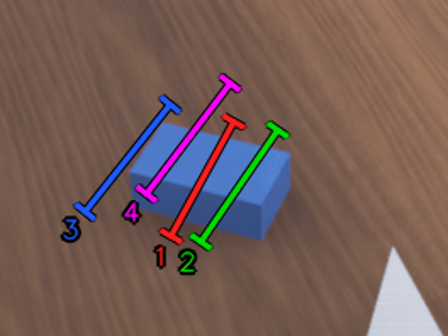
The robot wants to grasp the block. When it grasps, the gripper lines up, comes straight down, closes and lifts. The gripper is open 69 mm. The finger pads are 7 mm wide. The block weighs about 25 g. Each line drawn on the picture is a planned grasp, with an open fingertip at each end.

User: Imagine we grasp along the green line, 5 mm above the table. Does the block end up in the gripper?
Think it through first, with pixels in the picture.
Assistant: Open fingertips: (200, 241) and (277, 130)
Way in: clear.
The fingers overlap it by 13 mm from their tips.
Width at the pads: 31 mm
Once gripped, the pads press on it about 5° from head-on.
Weight: about 25 g
Center of mass: (211, 180), 9 mm horizontally from the middle of where it's gripped
The pads can hold that.
Answer: Yes.
